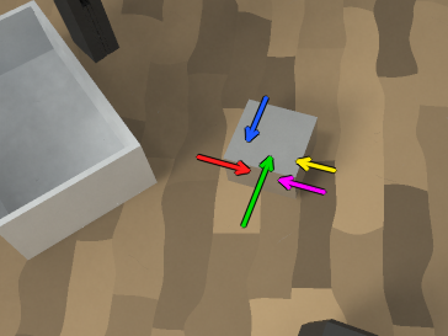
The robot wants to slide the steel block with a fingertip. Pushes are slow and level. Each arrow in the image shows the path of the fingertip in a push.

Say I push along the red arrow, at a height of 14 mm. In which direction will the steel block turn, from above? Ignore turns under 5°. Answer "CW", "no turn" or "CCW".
CCW

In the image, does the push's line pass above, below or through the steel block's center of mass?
Below it

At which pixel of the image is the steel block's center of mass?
(272, 149)

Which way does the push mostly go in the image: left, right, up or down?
right

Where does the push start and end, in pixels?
From (198, 156) to (247, 170)
